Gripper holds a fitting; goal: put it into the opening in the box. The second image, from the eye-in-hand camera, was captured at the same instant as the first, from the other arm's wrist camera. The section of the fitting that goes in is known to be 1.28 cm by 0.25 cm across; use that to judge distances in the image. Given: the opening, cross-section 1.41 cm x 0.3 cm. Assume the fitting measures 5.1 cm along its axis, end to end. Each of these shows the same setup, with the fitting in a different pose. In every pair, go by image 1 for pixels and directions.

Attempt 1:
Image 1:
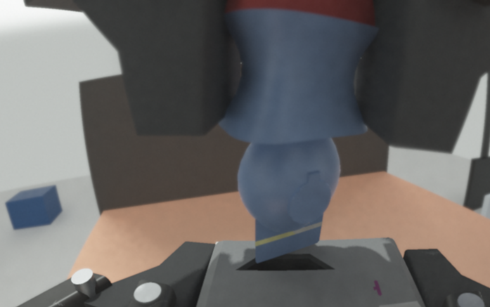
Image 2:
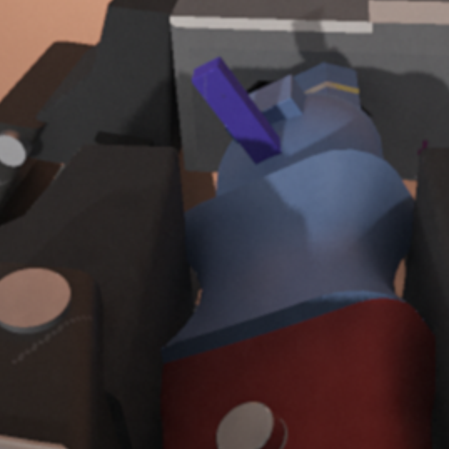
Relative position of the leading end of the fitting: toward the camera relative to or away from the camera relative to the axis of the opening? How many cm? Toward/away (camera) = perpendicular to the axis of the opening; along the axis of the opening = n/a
Away, 0.24 cm

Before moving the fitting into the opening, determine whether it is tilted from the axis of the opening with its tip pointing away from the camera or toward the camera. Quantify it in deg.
Away, 2°
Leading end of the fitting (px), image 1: x=285, y=248
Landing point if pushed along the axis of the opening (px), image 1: x=285, y=253
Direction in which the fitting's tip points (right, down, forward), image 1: [-0.08, 0.87, 0.48]

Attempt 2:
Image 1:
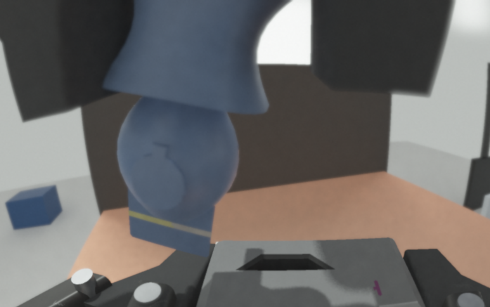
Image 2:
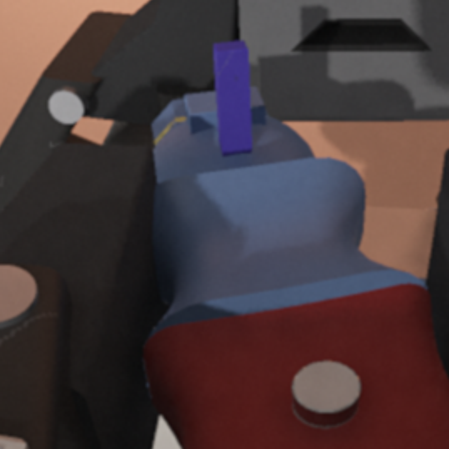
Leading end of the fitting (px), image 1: x=170, y=242
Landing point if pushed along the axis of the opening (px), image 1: x=182, y=278
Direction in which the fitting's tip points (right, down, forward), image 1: [-0.27, 0.87, 0.41]

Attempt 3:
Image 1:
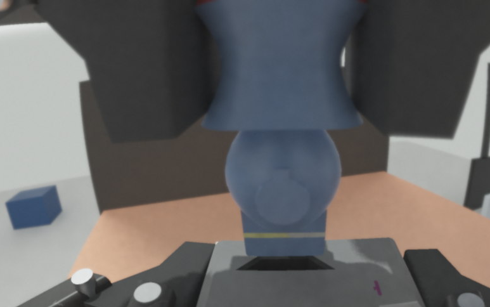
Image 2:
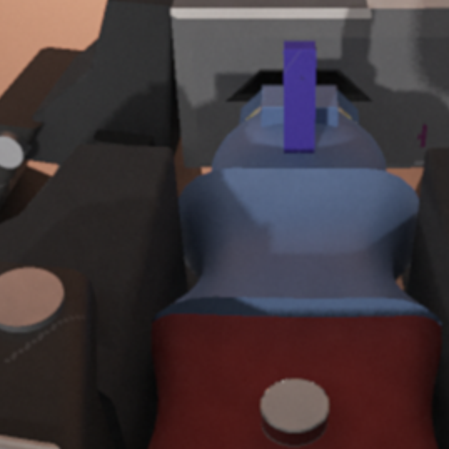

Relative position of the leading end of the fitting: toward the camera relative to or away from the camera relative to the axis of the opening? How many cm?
0.00 cm

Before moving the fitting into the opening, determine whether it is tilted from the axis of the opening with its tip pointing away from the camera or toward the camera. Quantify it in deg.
0°
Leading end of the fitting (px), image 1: x=284, y=251
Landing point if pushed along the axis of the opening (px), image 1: x=285, y=262
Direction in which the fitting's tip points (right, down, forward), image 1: [0.00, 0.89, 0.46]
